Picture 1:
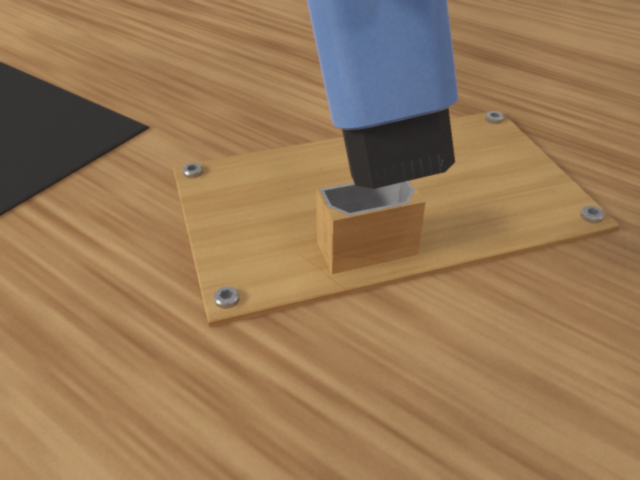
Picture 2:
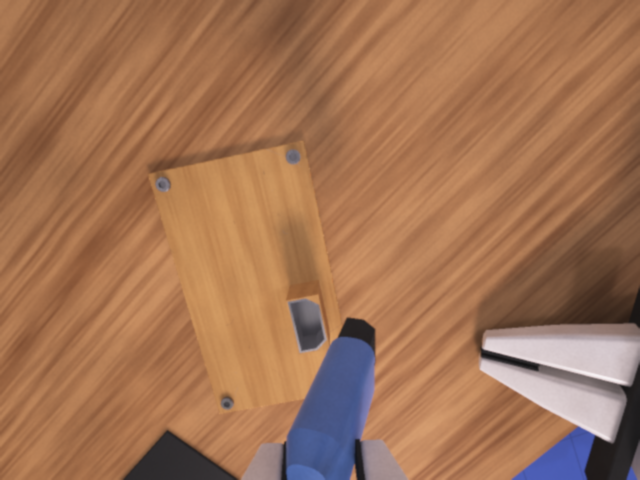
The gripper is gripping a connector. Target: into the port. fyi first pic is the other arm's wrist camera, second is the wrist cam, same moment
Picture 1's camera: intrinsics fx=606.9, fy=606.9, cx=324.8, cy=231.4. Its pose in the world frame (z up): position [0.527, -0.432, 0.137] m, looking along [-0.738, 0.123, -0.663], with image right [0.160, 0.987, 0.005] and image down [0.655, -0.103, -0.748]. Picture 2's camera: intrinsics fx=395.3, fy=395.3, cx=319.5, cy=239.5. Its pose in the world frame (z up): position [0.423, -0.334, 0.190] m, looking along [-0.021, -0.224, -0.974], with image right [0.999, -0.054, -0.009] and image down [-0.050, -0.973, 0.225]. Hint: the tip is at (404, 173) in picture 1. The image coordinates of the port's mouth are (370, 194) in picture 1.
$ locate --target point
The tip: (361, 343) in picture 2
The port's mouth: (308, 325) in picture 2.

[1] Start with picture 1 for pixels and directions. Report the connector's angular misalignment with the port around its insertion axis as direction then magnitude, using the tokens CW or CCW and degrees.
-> CW 10.3
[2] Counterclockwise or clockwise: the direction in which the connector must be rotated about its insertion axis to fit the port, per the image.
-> counterclockwise
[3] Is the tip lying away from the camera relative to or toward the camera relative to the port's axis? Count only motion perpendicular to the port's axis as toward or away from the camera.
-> toward
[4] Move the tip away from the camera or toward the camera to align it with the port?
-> away
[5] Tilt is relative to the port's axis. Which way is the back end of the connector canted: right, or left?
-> It's canted left.
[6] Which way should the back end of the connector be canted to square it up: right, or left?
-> It should be canted right.
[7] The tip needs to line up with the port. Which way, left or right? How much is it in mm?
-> left, 7 mm
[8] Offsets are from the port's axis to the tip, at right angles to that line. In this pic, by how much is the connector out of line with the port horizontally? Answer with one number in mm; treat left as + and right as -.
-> -7 mm
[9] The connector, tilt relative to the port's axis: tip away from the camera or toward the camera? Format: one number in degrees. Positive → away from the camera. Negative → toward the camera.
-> -15.4
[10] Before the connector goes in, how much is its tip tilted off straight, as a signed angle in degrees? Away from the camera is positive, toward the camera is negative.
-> -15.4°
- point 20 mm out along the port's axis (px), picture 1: (375, 124)
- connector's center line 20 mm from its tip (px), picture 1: (388, 73)
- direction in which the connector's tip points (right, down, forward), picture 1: [0.20, 0.89, 0.41]
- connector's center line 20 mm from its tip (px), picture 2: (346, 384)
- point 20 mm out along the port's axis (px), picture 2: (306, 350)
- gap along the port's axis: 20 mm
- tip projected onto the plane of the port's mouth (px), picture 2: (356, 319)
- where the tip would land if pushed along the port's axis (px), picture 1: (396, 247)
